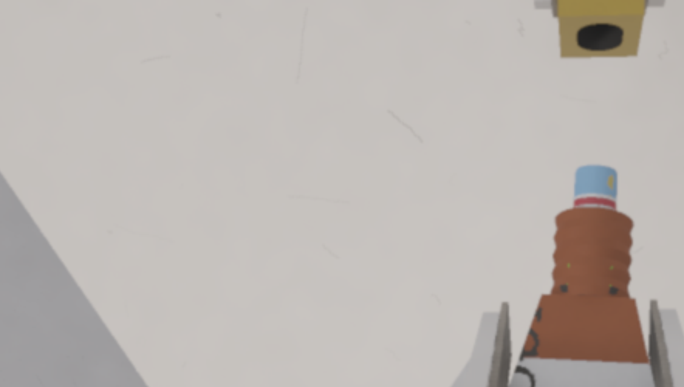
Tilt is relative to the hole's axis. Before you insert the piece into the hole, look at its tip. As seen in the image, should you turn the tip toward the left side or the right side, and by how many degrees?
The left side, 4.0 degrees

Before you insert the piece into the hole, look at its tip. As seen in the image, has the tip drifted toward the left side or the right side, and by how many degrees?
The right side, 4.0 degrees

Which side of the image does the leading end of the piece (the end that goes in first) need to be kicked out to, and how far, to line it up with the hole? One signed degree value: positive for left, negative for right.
4.0°

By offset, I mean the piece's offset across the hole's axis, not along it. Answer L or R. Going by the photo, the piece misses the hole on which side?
L

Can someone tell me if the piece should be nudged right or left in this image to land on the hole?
It should be nudged right.

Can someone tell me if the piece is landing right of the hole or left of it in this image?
It's landing left of it.

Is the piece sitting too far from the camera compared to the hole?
Yes

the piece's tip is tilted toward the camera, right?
no

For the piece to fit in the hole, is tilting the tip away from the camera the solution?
No

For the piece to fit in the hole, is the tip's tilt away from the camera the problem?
Yes
